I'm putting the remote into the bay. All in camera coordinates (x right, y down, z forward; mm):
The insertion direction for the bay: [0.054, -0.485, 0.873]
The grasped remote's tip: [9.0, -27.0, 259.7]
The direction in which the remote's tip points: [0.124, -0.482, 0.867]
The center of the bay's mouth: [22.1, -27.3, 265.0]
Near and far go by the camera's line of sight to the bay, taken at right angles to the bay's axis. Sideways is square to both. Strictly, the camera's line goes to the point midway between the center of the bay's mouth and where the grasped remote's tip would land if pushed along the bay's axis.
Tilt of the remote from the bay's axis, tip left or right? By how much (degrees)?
4 degrees right
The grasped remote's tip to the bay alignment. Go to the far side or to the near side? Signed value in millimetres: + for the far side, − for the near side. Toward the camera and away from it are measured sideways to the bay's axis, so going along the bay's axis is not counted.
2.6
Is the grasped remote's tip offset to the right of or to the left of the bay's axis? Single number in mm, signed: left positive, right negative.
12.8
